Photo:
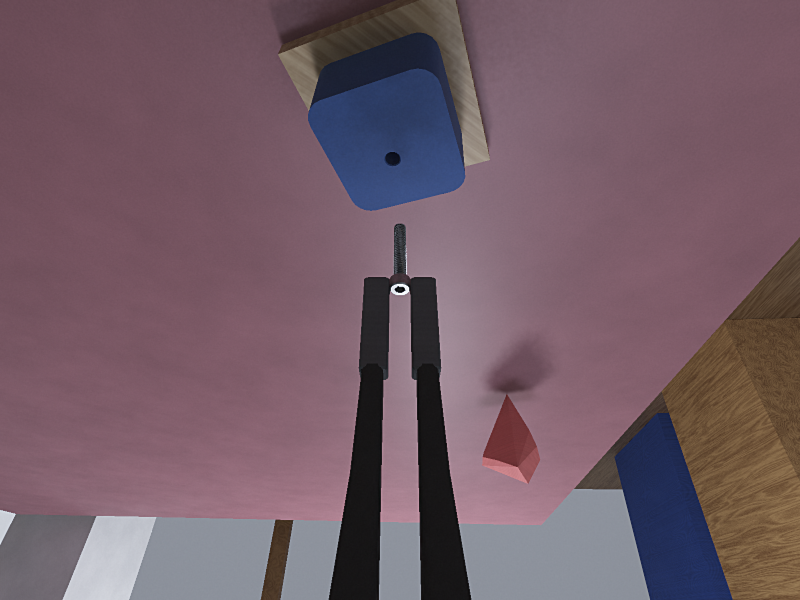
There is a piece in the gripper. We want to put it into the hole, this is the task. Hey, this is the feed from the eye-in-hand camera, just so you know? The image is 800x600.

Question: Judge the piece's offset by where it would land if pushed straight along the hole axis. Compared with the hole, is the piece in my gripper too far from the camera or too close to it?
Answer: It's too far from the camera.

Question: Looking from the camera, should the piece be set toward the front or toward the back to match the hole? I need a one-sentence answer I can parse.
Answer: It should be set toward the front.

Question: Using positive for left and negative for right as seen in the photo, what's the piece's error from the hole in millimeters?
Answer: -3.9 mm

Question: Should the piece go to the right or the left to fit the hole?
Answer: It should go to the left.

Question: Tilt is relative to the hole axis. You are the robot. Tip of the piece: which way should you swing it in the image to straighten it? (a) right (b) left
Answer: a

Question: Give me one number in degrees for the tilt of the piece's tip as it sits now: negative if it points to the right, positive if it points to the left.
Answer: +2°

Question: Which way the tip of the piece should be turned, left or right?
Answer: It should be turned to the right.
